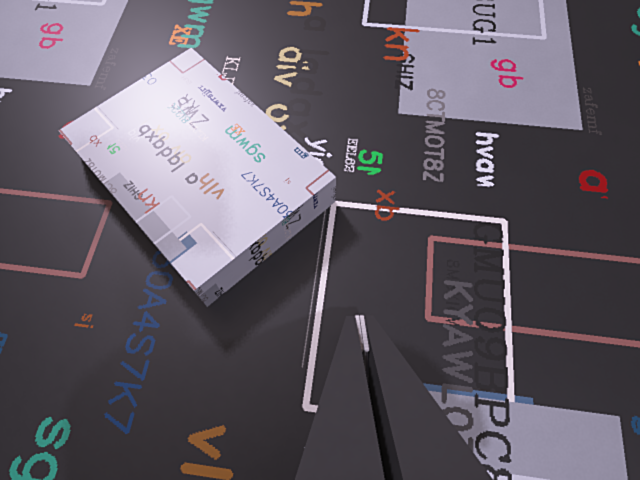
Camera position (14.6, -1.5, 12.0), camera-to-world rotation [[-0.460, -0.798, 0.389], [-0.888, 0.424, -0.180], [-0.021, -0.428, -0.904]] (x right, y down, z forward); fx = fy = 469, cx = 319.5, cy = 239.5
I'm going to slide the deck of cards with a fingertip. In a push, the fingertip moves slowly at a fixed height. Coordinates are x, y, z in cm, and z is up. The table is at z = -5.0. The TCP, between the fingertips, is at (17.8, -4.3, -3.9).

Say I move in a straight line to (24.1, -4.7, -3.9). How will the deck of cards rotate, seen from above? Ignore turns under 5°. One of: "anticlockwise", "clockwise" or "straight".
anticlockwise

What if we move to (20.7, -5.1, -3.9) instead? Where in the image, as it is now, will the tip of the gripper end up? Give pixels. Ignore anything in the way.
(339, 252)

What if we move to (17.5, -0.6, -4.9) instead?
(269, 392)
